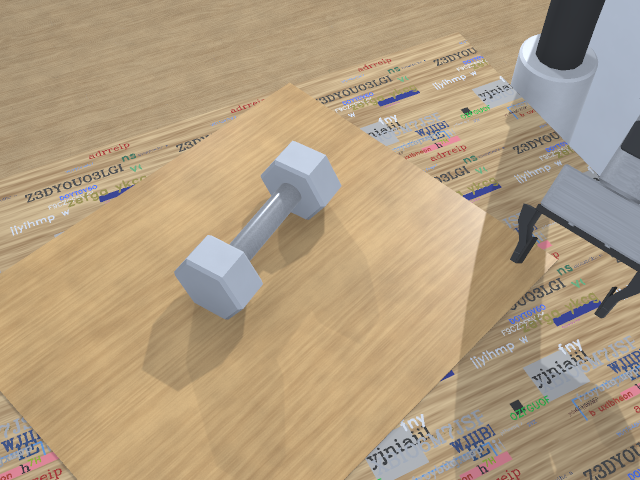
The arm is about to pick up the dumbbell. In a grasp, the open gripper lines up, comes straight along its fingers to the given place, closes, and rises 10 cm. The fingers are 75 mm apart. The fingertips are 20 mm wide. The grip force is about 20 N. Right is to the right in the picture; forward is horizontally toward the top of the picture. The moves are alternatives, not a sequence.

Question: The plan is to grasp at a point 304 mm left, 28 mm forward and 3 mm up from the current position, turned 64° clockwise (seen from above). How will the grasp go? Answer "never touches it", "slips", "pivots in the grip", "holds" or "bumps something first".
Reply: slips

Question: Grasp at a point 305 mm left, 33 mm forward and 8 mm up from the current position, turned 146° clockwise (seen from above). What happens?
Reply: A finger hits the dumbbell on the way in.

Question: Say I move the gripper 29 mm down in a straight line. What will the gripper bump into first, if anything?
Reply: Nothing
